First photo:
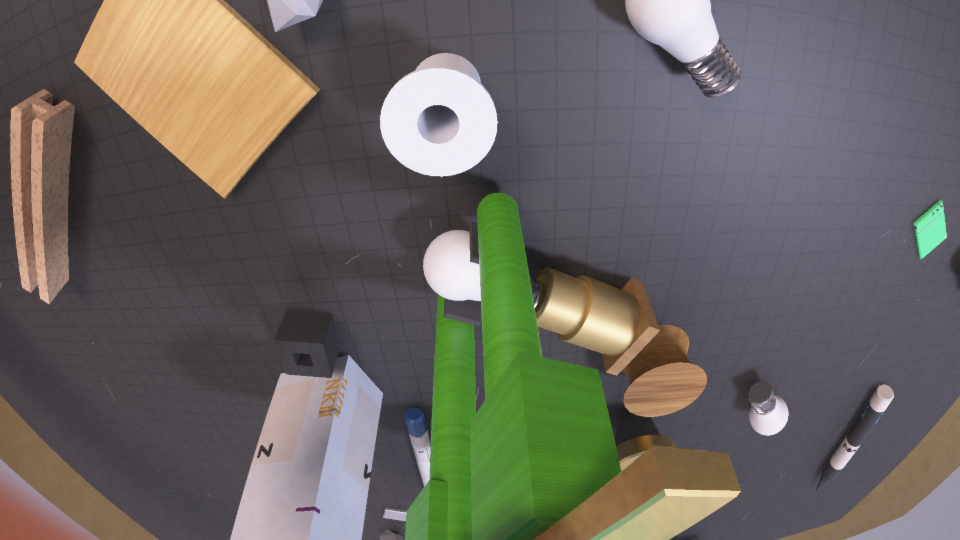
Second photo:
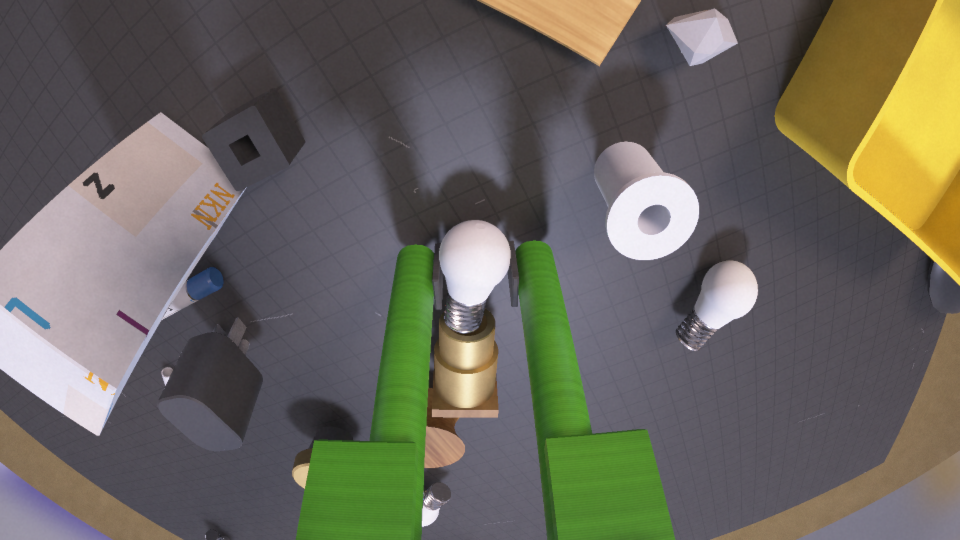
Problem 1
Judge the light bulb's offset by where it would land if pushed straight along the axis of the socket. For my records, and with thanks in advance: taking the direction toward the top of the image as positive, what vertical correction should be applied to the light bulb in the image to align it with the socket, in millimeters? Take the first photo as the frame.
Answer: +2.2 mm

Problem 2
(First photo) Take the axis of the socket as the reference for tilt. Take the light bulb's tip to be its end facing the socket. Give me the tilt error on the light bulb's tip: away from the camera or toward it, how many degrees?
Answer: Away from the camera, 4.2°

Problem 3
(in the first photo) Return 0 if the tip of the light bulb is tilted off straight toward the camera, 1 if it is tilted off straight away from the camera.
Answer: 1

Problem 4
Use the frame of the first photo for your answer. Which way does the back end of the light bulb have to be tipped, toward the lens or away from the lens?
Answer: Away from the lens

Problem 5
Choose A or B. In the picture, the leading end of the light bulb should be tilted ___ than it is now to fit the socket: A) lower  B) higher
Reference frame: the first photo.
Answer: B

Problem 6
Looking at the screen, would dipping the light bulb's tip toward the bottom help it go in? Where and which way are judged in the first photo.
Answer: No

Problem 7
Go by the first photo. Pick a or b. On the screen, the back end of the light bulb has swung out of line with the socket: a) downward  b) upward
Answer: b
